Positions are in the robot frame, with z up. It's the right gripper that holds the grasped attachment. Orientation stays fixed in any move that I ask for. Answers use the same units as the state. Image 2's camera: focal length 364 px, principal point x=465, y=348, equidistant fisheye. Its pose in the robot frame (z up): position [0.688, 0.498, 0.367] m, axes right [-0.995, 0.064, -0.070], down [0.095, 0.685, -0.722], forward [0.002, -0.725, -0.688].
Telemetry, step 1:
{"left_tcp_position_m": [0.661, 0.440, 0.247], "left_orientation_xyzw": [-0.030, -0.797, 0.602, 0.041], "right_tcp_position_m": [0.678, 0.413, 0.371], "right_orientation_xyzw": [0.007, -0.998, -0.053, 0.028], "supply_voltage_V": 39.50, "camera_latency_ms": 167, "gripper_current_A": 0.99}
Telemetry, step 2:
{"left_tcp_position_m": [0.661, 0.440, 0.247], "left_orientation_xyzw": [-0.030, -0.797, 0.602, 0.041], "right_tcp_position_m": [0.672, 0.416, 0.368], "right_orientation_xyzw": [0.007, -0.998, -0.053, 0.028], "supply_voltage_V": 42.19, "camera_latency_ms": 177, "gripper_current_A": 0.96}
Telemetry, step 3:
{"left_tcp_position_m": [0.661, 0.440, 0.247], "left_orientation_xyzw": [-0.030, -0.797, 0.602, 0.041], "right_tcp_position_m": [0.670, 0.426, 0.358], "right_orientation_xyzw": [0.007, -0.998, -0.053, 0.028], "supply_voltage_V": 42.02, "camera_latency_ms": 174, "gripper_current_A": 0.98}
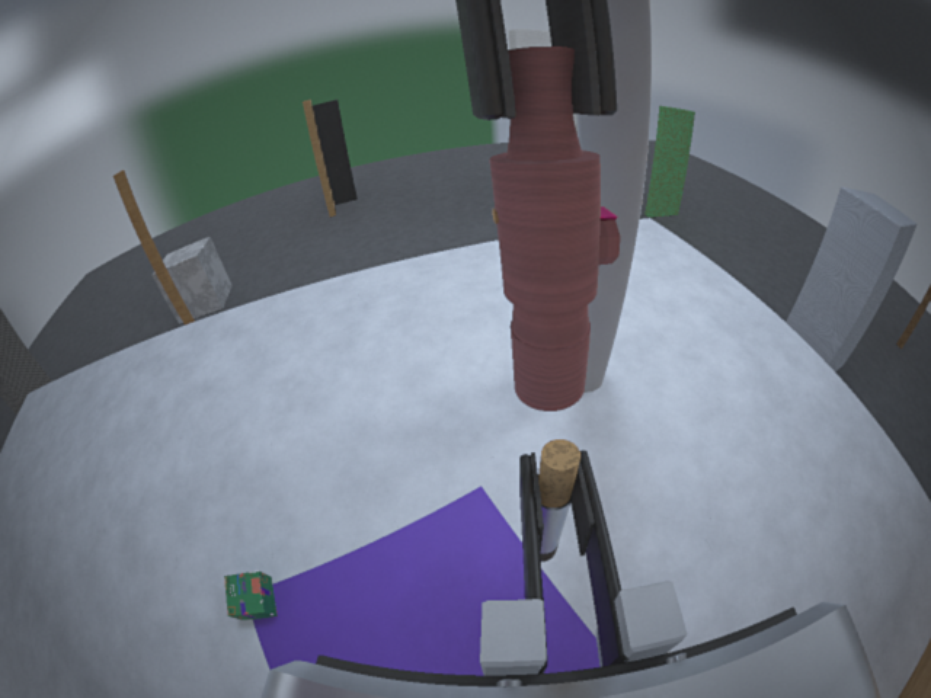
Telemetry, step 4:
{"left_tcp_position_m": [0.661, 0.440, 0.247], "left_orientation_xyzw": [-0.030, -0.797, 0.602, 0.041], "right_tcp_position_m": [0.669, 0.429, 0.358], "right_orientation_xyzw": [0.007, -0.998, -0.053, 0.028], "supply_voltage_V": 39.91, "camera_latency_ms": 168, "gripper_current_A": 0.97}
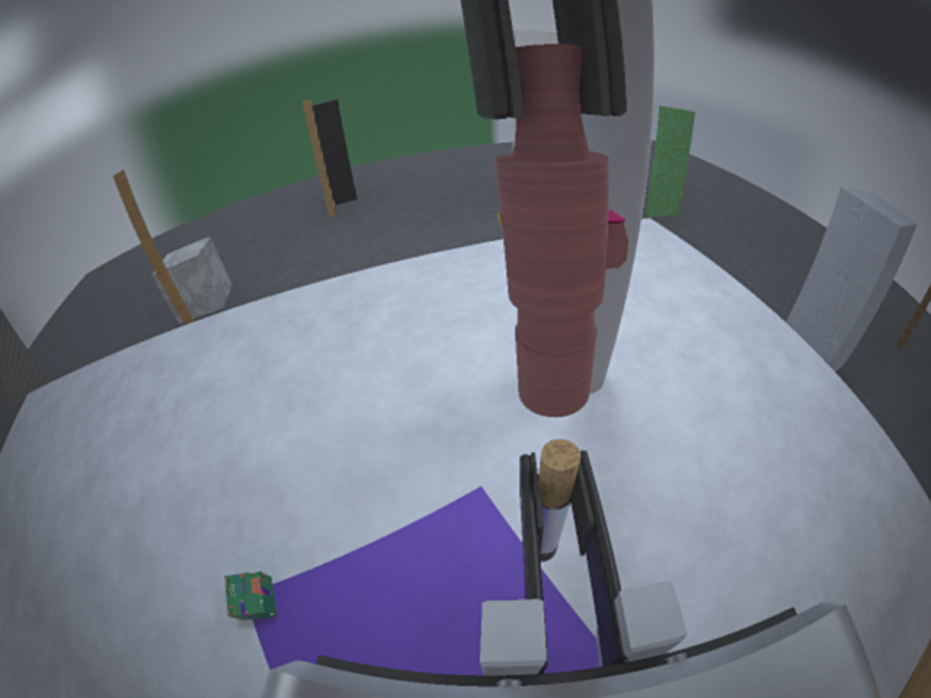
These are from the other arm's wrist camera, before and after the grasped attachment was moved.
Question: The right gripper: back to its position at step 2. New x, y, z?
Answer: [0.672, 0.416, 0.368]
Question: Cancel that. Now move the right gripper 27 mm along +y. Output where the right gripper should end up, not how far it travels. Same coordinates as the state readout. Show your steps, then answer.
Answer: Now at [0.669, 0.429, 0.358]
Move by [0.000, 0.027, 0.000]
x: 0.669 + 0.000 = 0.669
y: 0.429 + 0.027 = 0.456
z: 0.358 + 0.000 = 0.358
=> [0.669, 0.456, 0.358]
